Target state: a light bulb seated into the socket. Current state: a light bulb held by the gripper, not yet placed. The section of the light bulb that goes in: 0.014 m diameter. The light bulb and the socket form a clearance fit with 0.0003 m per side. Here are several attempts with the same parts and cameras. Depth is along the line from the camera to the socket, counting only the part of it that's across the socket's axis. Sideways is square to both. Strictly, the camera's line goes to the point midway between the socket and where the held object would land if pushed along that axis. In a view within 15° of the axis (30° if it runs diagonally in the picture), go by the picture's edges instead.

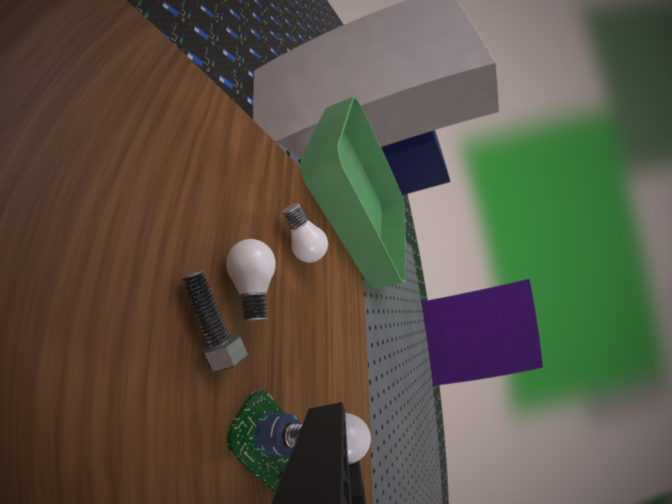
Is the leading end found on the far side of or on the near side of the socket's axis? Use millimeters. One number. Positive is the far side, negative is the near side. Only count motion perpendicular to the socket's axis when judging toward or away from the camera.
0.0

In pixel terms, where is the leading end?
(292, 435)

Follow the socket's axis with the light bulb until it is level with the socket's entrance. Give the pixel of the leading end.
(290, 435)

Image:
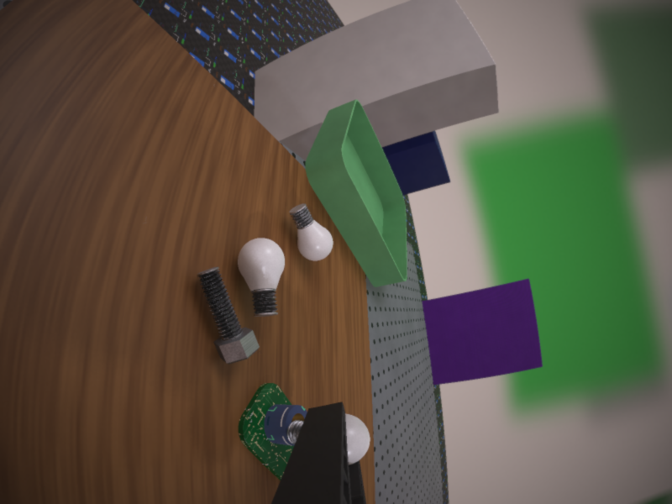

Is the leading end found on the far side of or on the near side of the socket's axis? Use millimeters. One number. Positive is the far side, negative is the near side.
-5.7

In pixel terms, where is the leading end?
(294, 432)

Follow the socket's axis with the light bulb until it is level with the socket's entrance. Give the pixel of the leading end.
(292, 431)

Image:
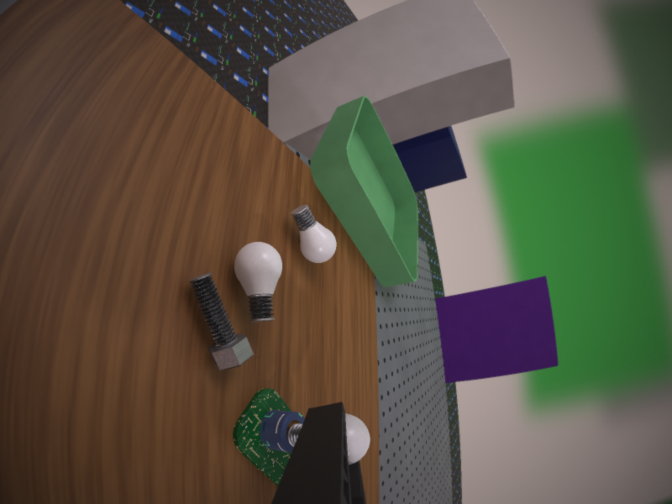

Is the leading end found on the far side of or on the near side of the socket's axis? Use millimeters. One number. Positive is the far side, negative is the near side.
-2.2

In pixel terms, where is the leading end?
(295, 435)

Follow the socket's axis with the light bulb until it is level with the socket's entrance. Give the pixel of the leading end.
(292, 434)

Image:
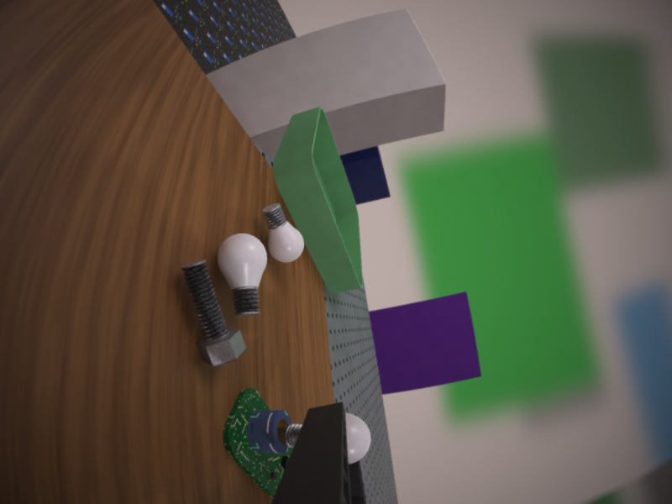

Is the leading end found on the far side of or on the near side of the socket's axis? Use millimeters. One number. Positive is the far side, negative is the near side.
3.1

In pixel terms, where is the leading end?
(292, 435)

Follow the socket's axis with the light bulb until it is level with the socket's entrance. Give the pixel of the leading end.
(286, 435)

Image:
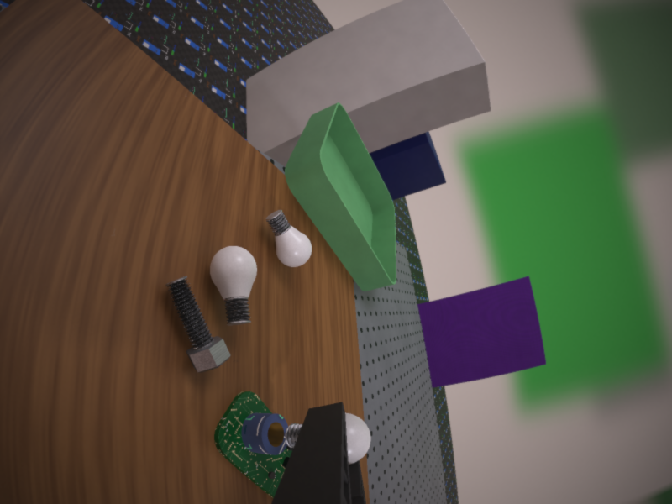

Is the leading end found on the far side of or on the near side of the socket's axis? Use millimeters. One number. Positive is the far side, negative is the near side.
0.1

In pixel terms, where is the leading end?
(292, 435)

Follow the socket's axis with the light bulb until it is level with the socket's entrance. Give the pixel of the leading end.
(276, 434)

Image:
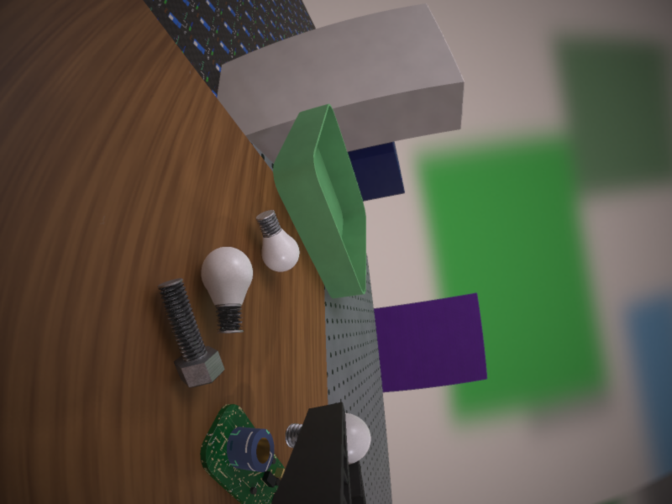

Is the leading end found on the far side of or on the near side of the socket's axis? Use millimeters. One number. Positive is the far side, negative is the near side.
8.0

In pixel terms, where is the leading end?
(292, 435)

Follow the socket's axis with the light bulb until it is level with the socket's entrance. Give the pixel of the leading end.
(271, 434)

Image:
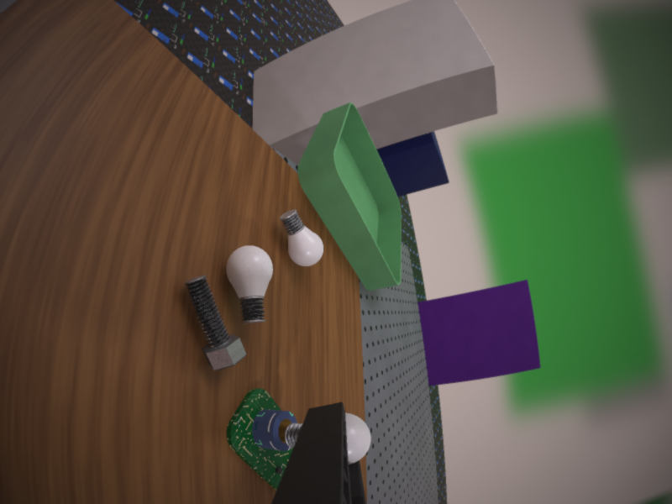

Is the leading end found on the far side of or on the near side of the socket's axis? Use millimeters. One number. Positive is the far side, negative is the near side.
-7.7

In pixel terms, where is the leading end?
(291, 435)

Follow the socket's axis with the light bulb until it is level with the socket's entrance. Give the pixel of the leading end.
(277, 433)

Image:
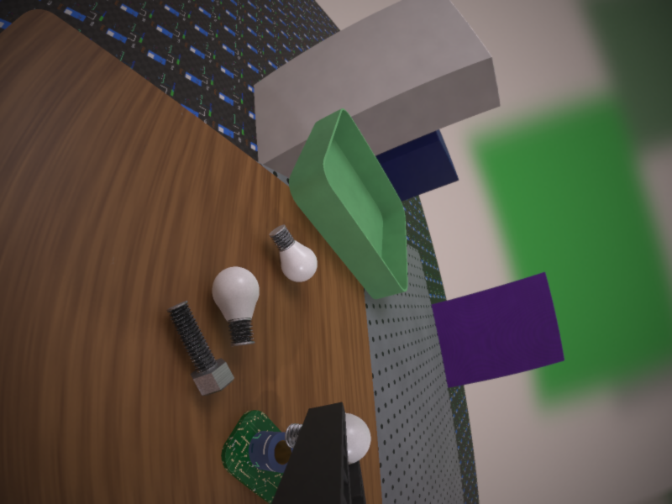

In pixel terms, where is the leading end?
(292, 435)

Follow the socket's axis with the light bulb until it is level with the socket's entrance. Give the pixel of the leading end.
(278, 434)
